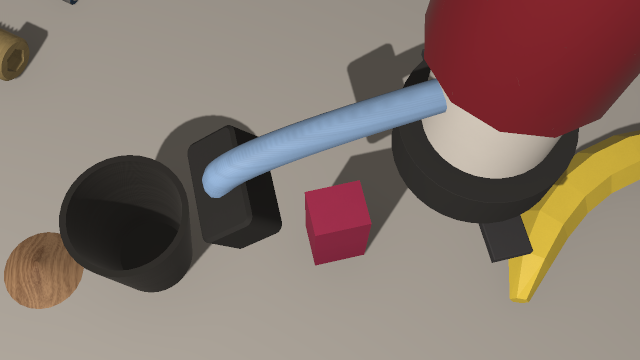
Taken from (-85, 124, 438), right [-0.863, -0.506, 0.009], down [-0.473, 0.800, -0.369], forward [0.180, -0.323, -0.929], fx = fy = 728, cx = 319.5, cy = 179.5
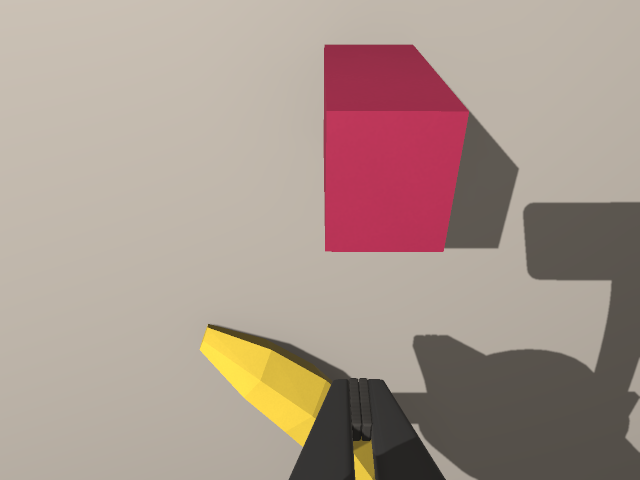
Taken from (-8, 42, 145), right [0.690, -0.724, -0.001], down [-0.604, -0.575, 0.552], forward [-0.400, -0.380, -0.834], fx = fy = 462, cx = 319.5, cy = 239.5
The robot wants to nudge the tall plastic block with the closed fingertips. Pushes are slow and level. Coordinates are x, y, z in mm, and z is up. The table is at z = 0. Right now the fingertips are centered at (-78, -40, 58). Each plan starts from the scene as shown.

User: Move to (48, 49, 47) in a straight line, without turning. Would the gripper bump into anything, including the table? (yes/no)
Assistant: yes

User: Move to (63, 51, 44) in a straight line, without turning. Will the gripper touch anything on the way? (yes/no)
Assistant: yes

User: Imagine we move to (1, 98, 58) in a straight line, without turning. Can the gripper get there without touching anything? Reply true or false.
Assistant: false
